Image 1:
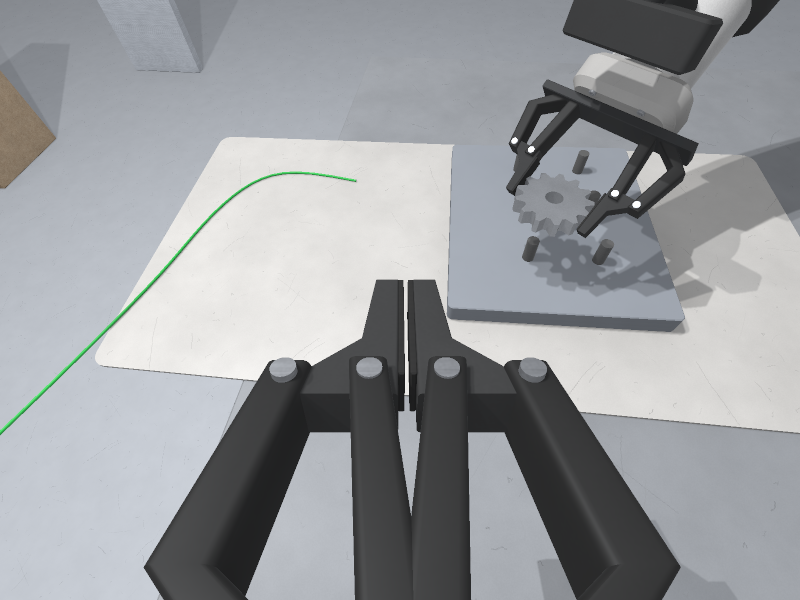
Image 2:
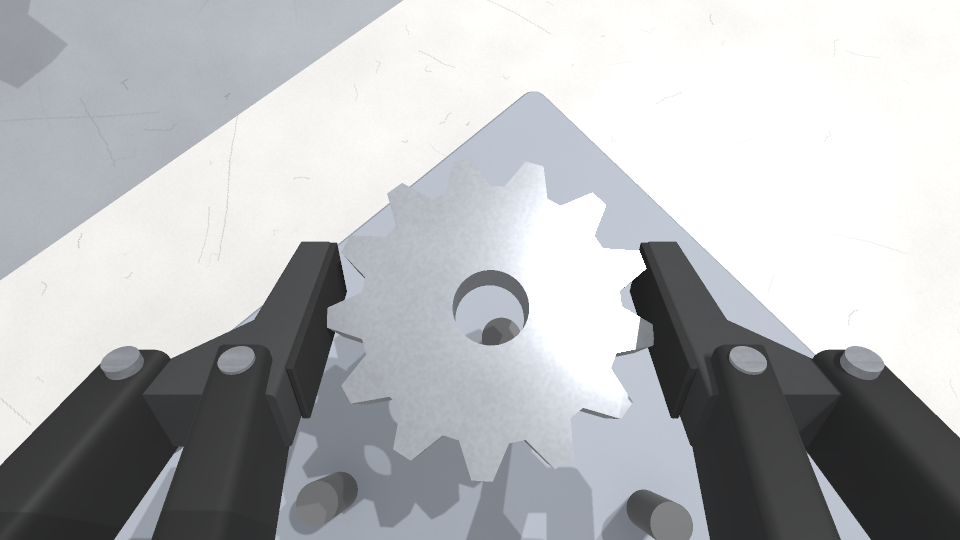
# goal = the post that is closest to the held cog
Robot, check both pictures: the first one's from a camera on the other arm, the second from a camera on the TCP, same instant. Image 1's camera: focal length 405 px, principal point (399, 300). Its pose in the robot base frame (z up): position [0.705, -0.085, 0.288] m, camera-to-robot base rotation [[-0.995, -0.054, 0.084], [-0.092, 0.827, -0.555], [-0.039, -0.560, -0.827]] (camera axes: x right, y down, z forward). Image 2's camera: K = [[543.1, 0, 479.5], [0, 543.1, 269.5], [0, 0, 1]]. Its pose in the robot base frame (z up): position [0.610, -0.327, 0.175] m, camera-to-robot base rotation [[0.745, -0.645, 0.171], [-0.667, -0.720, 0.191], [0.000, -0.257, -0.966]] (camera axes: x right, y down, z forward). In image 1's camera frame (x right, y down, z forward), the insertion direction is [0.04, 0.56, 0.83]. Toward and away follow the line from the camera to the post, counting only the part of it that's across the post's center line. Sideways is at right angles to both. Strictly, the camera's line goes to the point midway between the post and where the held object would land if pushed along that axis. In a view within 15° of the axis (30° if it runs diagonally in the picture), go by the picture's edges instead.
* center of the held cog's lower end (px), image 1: (550, 209)
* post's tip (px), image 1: (533, 240)
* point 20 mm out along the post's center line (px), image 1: (539, 222)
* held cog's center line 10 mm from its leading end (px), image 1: (553, 199)
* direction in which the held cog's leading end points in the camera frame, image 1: [0.04, 0.56, 0.83]
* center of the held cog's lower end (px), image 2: (489, 318)
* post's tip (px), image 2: (501, 336)
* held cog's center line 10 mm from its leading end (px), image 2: (490, 308)
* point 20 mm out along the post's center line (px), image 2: (505, 324)
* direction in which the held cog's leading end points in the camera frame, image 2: [0.00, 0.26, 0.97]
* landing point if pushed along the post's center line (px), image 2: (487, 342)
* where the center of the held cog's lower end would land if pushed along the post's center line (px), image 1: (538, 242)
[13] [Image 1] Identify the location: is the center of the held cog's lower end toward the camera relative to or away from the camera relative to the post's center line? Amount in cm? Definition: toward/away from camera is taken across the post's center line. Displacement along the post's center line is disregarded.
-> 0.00 cm
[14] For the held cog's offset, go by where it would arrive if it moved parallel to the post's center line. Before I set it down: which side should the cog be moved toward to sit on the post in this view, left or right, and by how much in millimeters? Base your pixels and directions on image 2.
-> Right, 3.6 millimeters
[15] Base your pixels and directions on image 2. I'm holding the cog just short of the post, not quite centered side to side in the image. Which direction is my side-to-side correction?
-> Rightward.
